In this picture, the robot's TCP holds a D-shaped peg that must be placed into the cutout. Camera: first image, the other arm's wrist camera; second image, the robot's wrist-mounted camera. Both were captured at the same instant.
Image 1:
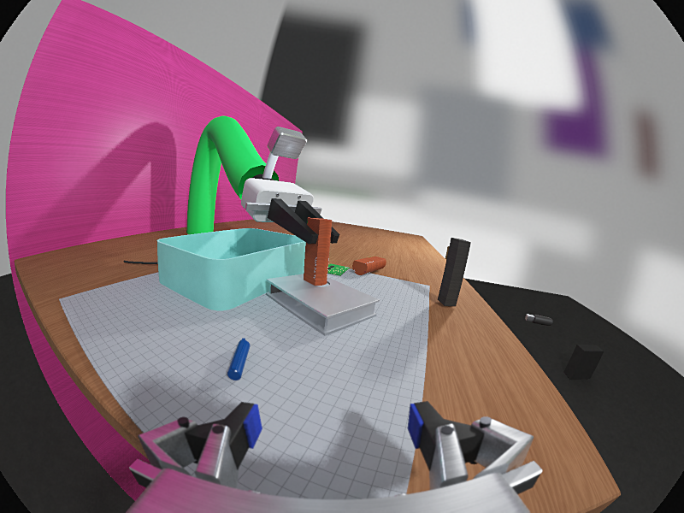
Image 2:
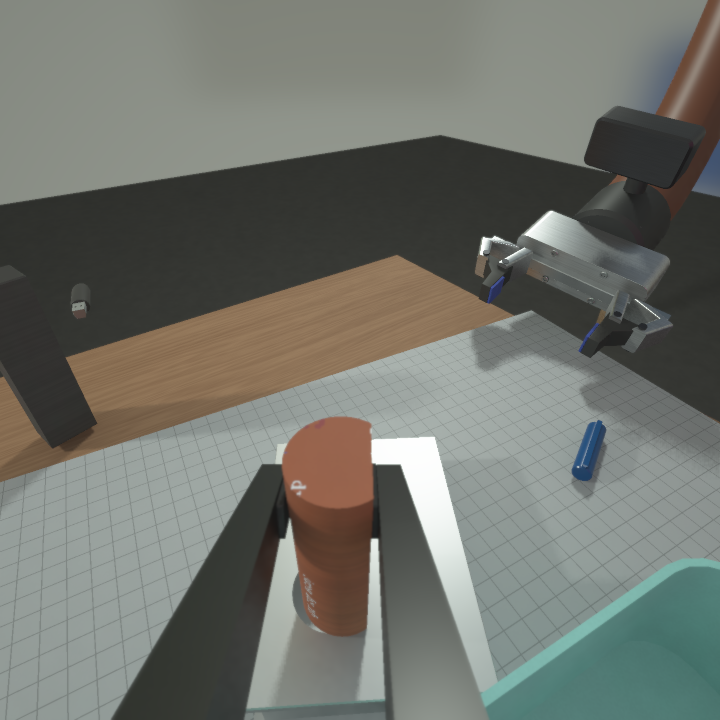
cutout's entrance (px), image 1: (317, 282)
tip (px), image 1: (314, 281)
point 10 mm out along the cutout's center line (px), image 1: (318, 274)
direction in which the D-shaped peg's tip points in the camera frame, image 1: [-0.09, 0.98, 0.19]
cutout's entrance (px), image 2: (333, 589)
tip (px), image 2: (343, 591)
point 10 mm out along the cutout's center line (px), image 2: (332, 573)
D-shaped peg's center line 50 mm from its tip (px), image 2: (341, 508)
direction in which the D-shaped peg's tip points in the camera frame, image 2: [-0.01, 0.78, 0.63]
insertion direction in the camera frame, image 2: [0.00, 0.80, 0.59]
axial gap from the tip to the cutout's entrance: 0.8 mm
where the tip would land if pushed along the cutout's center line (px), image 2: (343, 592)
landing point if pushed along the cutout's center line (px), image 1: (314, 282)

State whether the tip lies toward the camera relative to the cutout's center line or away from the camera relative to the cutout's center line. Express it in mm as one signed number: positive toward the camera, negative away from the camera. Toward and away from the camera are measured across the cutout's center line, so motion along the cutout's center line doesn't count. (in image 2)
1.7

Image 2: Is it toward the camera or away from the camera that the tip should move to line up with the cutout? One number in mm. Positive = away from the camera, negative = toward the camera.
1.7

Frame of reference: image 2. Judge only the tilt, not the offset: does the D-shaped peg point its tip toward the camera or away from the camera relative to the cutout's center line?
away

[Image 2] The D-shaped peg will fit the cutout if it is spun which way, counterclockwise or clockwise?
counterclockwise

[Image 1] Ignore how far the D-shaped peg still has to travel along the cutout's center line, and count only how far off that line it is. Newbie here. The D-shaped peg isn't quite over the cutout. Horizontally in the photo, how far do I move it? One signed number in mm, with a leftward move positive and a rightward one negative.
-3.5 mm

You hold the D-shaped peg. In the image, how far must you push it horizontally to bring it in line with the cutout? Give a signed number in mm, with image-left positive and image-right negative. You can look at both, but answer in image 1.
-3.5 mm
